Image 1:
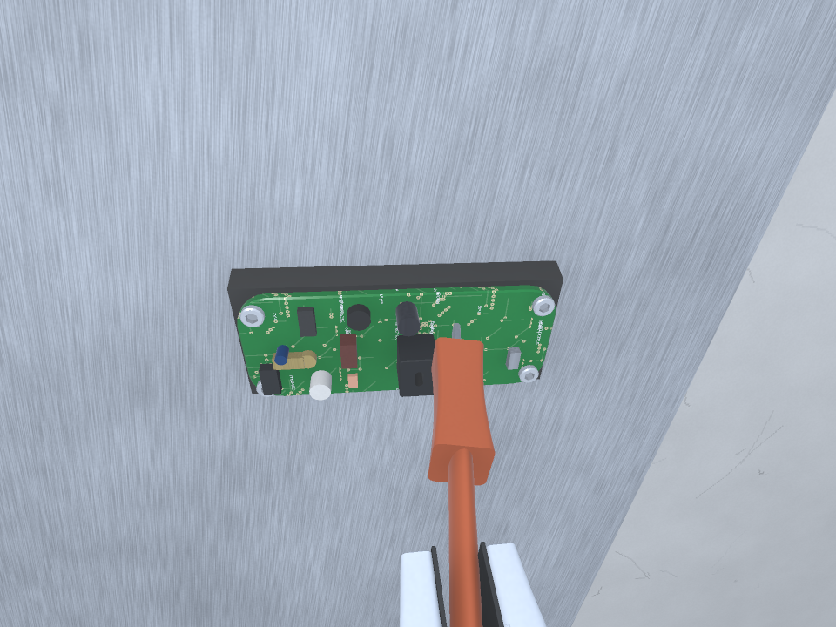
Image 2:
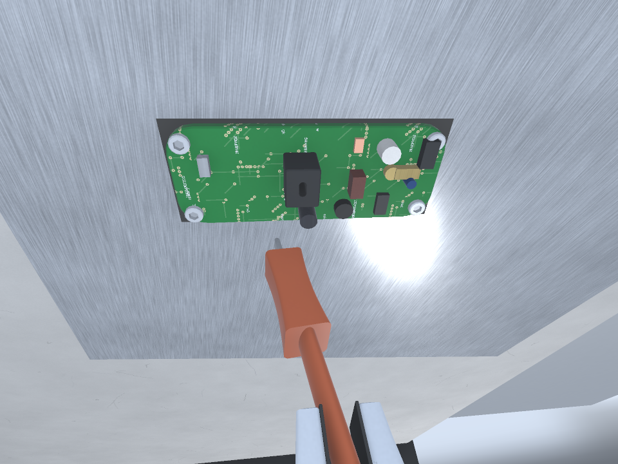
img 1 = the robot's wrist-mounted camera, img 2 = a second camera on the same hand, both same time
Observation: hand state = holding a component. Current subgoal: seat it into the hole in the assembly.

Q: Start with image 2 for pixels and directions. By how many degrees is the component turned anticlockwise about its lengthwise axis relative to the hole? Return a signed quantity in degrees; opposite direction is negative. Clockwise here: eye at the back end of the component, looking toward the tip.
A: -3
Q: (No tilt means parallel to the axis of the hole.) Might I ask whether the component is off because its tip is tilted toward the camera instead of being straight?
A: No
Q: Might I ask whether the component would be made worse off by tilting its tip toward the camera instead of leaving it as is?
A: No
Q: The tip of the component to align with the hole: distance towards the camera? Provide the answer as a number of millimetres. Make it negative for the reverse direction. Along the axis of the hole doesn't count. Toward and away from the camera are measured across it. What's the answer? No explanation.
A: 20
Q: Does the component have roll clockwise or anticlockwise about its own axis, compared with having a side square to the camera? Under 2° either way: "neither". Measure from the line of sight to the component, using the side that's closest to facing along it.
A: clockwise
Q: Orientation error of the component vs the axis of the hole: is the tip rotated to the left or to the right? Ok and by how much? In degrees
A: 9° left
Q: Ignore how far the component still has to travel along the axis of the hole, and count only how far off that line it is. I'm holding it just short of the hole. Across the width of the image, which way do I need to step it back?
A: To the right.
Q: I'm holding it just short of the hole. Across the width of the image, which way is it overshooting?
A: To the left.
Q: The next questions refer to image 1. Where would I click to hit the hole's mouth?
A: [419, 379]
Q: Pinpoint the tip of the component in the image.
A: [455, 328]
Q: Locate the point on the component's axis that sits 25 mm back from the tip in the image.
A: [458, 394]
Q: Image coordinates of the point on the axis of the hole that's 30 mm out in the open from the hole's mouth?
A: [432, 458]
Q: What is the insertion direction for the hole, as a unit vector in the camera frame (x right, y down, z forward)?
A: [-0.11, -0.56, 0.82]
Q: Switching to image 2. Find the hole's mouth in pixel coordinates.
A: [302, 189]
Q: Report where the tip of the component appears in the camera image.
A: [276, 242]
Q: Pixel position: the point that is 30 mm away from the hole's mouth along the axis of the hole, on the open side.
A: [313, 247]
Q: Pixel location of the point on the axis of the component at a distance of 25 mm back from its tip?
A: [291, 289]
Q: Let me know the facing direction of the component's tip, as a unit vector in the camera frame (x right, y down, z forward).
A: [-0.26, -0.57, 0.78]
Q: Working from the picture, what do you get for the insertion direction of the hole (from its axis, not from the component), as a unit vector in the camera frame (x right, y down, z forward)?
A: [-0.11, -0.62, 0.78]
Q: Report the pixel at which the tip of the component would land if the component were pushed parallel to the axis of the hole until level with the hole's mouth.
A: [276, 237]
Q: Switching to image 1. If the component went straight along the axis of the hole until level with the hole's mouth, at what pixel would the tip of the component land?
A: [454, 323]
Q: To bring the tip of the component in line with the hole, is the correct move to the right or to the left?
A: left
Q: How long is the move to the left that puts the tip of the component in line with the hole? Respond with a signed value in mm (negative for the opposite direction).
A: 14
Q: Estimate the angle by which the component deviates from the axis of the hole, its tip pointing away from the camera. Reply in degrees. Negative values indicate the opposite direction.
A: -1
